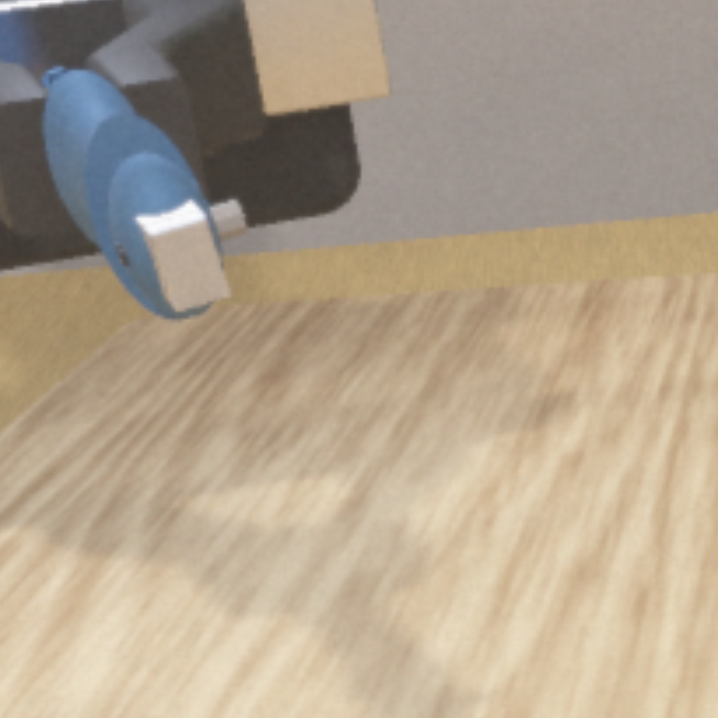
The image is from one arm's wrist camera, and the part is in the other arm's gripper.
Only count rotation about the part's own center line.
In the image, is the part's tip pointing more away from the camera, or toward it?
Toward
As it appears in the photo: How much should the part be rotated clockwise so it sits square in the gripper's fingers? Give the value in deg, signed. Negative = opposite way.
7
